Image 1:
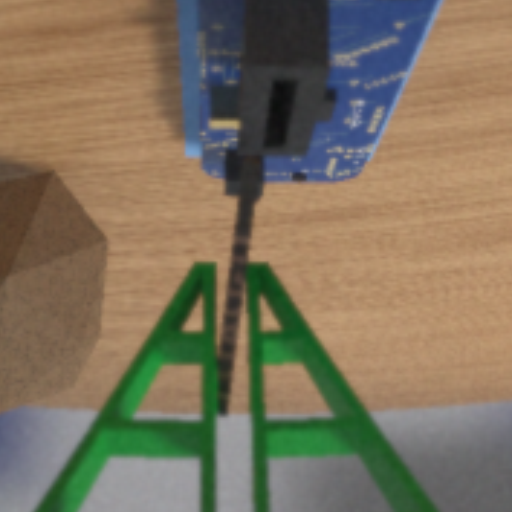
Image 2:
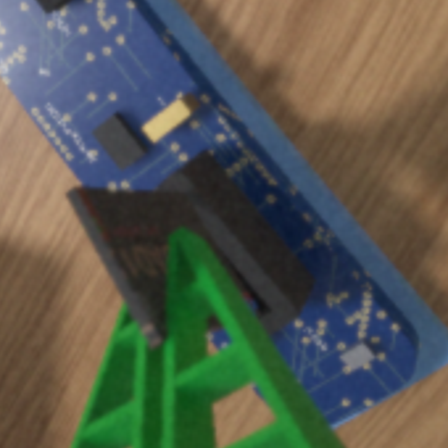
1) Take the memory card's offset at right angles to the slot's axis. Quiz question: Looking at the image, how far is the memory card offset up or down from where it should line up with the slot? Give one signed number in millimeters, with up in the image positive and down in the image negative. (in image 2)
+3.4 mm
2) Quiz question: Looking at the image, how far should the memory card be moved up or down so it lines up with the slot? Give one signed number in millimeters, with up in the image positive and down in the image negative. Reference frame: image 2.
-3.4 mm
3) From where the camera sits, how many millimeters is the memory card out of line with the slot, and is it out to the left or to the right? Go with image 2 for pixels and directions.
1.4 mm, to the right
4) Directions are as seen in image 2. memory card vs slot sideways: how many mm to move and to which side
1.4 mm, left
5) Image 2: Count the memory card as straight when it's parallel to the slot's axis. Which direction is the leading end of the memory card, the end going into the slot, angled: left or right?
right
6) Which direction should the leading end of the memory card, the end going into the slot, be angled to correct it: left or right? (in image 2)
left
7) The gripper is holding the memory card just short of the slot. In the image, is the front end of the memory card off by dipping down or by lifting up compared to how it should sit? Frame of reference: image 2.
down
